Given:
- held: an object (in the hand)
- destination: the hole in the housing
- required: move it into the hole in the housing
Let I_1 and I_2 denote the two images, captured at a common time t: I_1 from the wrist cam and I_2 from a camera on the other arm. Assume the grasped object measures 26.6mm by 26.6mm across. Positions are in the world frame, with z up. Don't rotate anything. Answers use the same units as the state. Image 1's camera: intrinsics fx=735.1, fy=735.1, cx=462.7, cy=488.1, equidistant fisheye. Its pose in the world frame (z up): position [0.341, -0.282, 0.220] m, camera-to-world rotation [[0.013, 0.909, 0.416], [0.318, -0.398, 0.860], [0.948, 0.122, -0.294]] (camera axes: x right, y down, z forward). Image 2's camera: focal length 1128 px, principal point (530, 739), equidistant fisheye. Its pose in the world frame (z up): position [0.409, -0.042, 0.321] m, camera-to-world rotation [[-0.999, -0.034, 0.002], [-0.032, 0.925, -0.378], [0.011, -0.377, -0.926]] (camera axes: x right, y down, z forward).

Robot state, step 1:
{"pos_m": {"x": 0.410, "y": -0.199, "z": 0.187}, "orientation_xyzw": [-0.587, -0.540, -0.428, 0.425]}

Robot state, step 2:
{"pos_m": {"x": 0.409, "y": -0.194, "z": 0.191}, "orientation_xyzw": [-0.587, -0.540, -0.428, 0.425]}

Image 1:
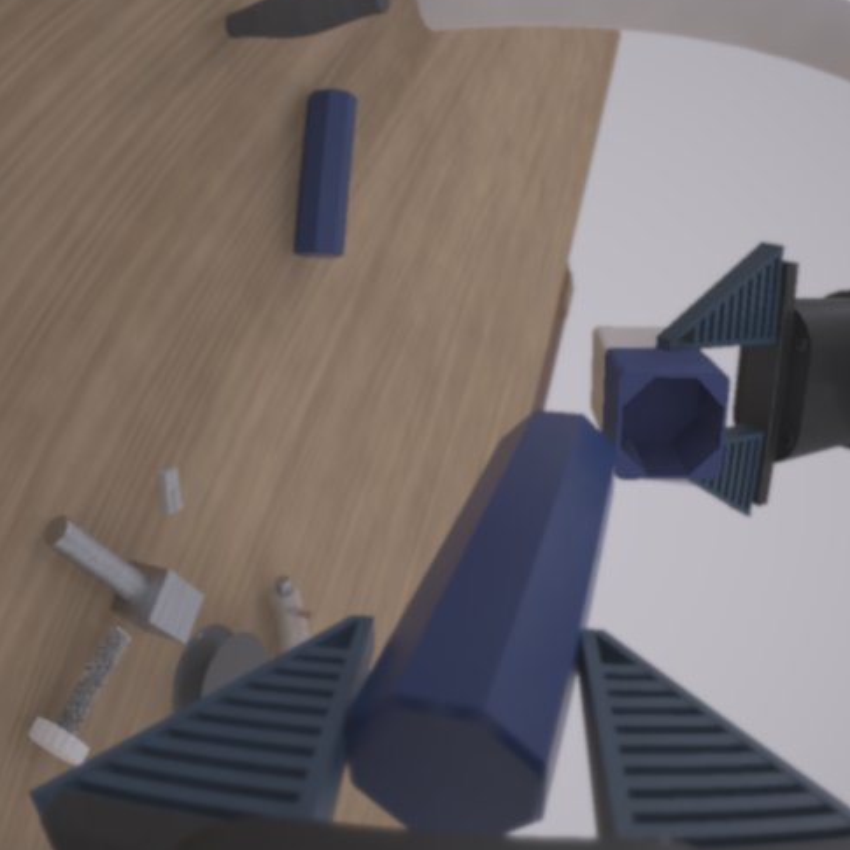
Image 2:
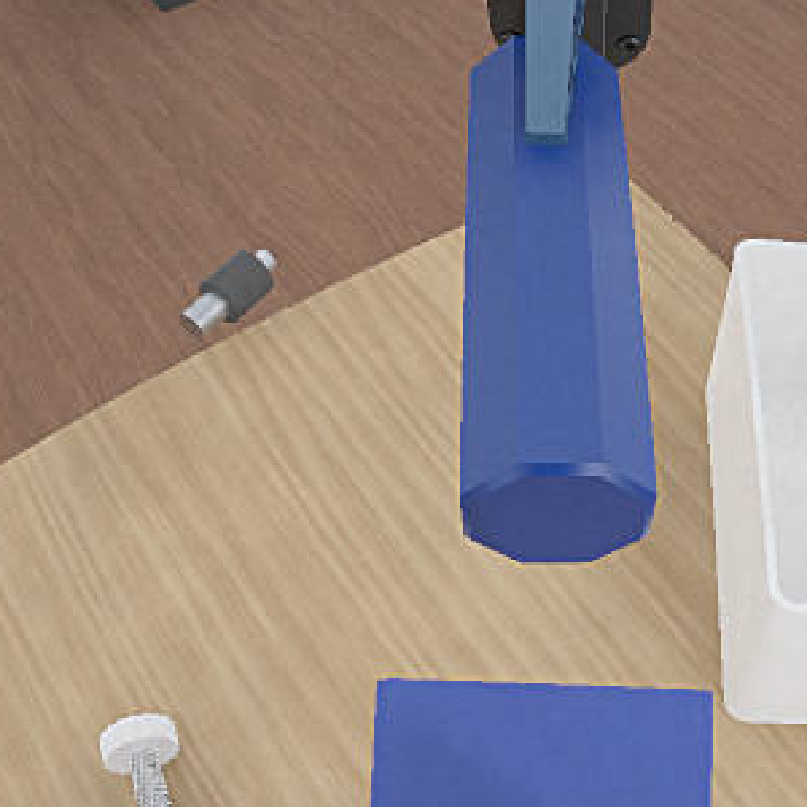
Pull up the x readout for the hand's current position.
0.409 m
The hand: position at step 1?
{"x": 0.410, "y": -0.199, "z": 0.187}
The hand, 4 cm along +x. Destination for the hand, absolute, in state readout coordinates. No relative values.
{"x": 0.449, "y": -0.194, "z": 0.191}
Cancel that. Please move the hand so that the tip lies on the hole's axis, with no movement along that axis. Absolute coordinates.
{"x": 0.411, "y": -0.185, "z": 0.224}
